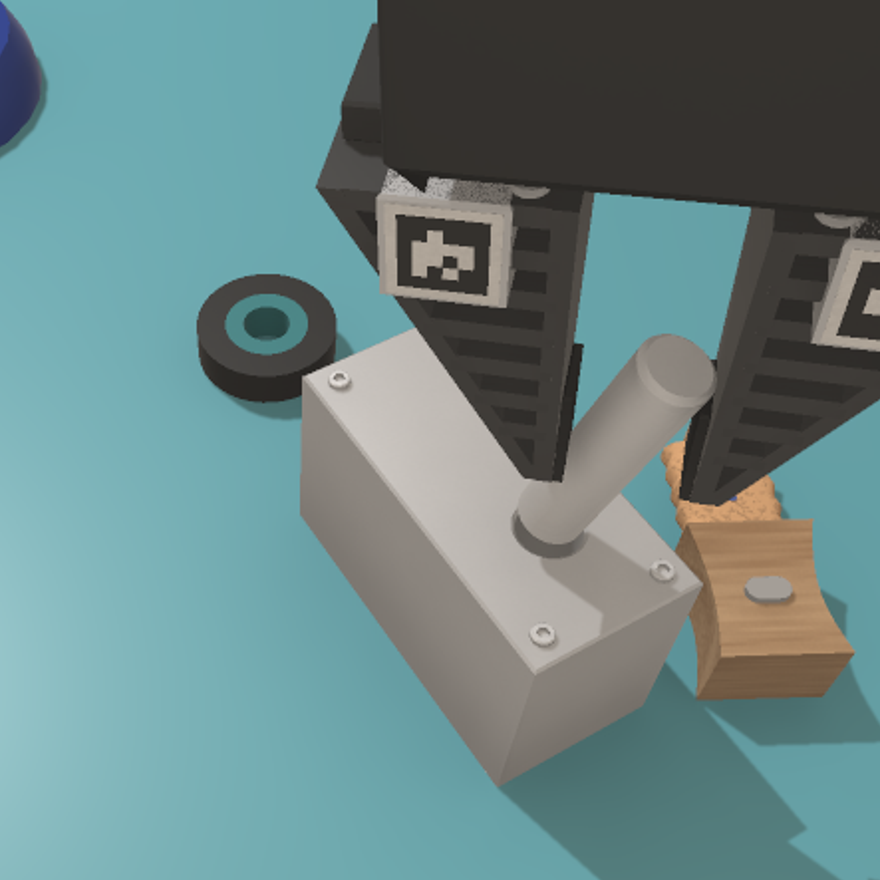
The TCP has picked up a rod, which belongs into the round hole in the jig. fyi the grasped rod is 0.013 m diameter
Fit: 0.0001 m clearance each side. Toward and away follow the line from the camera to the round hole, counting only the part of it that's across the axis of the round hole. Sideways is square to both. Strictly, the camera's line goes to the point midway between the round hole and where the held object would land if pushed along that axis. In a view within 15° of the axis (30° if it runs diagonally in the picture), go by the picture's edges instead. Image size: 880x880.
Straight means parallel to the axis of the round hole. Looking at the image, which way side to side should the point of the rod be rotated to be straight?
Right

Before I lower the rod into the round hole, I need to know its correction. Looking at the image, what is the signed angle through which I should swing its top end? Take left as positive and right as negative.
14°

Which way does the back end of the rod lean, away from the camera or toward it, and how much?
Toward the camera, 4 degrees.

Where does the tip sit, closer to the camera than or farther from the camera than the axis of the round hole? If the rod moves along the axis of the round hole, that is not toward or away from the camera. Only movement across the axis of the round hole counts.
closer

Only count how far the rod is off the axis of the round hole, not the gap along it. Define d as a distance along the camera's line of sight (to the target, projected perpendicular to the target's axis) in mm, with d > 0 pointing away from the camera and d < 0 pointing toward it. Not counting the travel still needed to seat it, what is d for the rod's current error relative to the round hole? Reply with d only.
-2.2

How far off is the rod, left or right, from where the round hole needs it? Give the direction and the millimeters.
0.8 mm left

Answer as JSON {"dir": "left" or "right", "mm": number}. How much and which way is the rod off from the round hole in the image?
{"dir": "left", "mm": 0.8}
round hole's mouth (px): (550, 527)
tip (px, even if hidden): (549, 514)
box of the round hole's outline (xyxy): [514, 499, 585, 555]
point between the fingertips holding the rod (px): (623, 463)
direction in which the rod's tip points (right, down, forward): [-0.19, 0.41, 0.89]
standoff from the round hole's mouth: 6.4 mm
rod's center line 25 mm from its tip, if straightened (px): (574, 428)
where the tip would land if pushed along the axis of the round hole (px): (543, 534)
